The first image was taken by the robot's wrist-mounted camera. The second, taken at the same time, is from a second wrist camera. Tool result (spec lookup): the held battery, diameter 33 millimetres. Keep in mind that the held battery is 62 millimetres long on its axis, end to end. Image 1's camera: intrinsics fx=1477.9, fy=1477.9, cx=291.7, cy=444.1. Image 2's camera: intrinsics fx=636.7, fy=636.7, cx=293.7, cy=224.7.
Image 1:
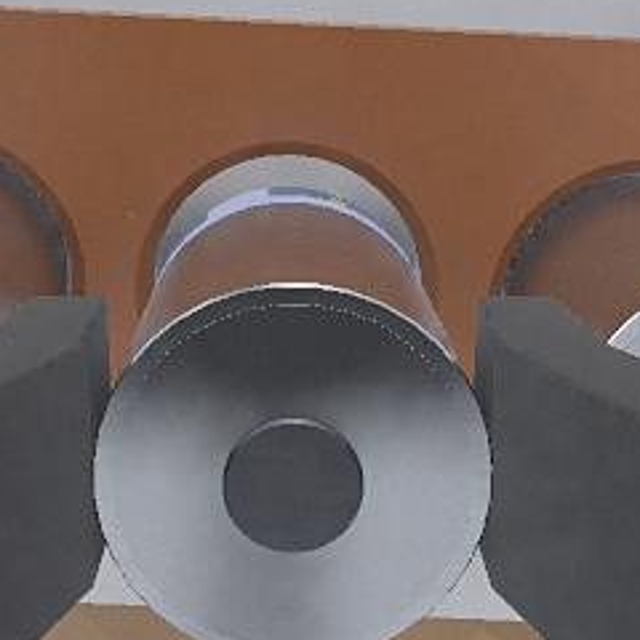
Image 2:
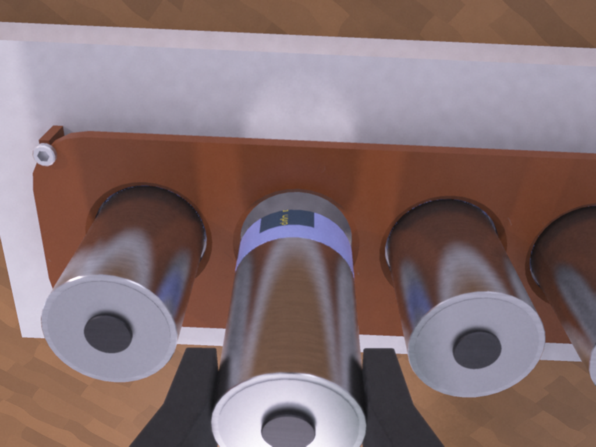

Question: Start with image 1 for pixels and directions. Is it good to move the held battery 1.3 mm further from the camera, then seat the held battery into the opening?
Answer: Not yet. That move goes the wrong way. Tilt the held battery's back end 4° further from the camera, pivoting on its leading end. Move the held battery 1.3 mm nearer to the camera. Then push it straight in.
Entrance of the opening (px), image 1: (287, 294)
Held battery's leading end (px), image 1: (287, 323)
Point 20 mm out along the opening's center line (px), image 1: (287, 341)
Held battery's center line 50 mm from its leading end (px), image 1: (291, 443)
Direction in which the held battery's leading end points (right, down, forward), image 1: [-0.01, -0.29, 0.96]
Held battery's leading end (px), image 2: (295, 256)
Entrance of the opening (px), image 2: (295, 245)
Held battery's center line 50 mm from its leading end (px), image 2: (290, 388)
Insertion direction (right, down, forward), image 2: [0.02, -0.49, 0.87]
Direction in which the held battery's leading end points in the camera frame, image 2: [0.02, -0.55, 0.83]
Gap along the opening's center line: 8.4 mm
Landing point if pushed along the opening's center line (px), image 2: (295, 242)
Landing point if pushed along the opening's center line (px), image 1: (287, 304)
